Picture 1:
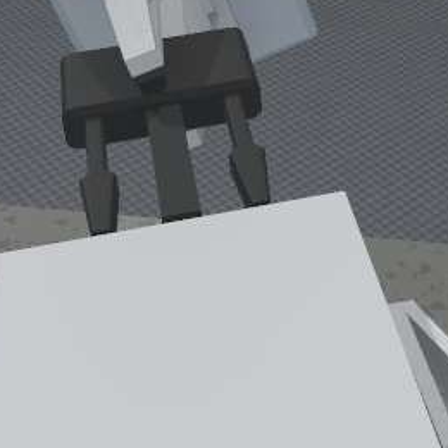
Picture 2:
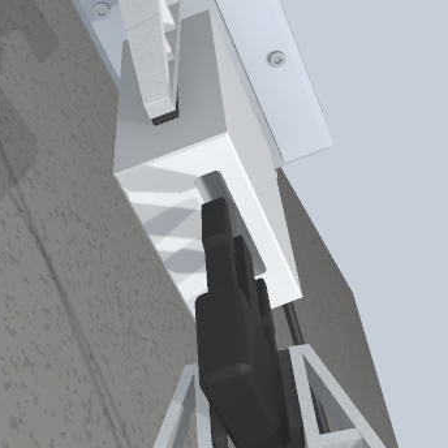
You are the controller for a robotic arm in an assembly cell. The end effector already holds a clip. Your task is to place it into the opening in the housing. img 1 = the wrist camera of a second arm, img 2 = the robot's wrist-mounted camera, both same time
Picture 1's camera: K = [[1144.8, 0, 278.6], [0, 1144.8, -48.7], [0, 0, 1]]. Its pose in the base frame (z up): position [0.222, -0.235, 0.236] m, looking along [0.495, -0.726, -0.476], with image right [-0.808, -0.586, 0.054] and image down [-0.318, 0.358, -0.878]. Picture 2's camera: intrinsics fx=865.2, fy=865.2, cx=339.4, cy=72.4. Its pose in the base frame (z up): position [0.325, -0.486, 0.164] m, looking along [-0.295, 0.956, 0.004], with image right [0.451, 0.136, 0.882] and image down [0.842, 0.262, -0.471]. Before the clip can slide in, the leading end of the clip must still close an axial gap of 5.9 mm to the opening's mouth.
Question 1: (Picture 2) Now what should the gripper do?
It's lined up and straight, so push it straight in.
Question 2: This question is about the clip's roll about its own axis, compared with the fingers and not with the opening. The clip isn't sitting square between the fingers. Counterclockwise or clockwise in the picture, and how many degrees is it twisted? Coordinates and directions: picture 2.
Counterclockwise, 15°
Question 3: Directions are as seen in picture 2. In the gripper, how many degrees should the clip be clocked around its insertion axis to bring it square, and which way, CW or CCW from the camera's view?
15° CW
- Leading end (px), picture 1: [183, 229]
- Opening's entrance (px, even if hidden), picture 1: [191, 259]
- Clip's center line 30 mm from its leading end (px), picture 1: [162, 104]
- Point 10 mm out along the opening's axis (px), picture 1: [182, 209]
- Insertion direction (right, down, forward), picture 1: [0.18, 0.43, -0.88]
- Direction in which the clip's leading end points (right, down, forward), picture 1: [0.19, 0.43, -0.88]
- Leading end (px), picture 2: [235, 247]
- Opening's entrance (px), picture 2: [231, 227]
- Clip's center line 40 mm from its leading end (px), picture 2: [256, 416]
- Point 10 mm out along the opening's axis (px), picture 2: [236, 259]
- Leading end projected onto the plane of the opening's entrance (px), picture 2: [232, 228]
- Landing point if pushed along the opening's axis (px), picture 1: [188, 259]
